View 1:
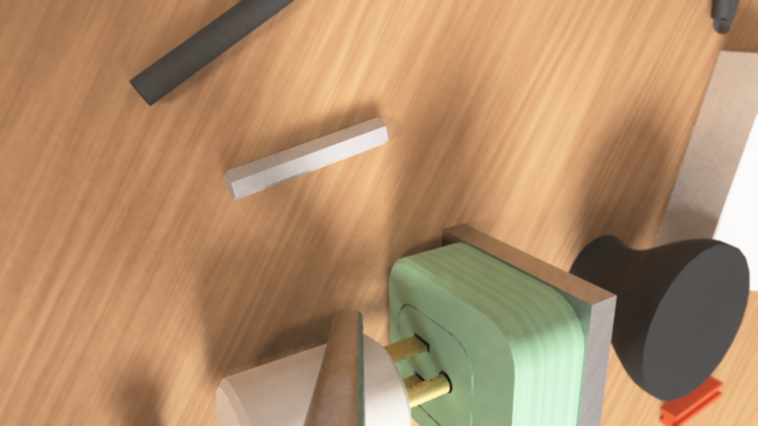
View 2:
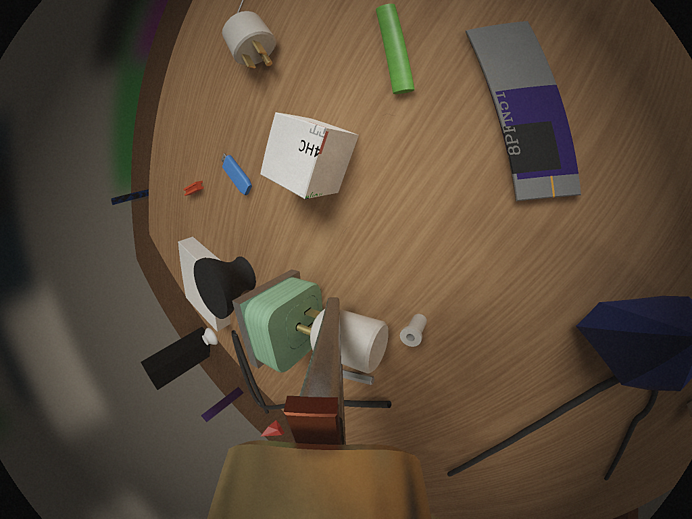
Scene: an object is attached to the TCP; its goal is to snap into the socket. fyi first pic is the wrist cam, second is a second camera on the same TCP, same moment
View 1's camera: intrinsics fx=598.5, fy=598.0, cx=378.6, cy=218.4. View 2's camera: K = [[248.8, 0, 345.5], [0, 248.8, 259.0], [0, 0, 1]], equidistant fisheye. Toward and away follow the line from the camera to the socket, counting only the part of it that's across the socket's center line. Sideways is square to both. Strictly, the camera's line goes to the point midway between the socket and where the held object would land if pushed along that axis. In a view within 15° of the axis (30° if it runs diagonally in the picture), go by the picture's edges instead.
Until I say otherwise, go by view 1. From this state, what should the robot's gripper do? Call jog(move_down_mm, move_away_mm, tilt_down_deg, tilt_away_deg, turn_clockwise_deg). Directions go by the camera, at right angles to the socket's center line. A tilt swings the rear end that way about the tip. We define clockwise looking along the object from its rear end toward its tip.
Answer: jog(-0.2, 0.2, 0, 0, 0)
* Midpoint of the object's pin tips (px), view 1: [432, 371]
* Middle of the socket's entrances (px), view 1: [432, 371]
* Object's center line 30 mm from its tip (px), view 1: [333, 410]
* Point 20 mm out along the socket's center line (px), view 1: [368, 396]
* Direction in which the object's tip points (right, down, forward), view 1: [0.86, -0.20, 0.47]
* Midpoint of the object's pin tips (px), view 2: [304, 322]
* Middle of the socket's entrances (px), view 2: [304, 322]
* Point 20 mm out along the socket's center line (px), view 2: [328, 331]
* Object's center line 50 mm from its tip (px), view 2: [371, 346]
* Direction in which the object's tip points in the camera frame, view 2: [-0.86, -0.16, 0.48]
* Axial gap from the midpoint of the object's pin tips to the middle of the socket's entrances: 0.2 mm
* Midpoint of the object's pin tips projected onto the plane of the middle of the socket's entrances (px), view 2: [303, 322]
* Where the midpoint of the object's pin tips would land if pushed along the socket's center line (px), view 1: [432, 371]
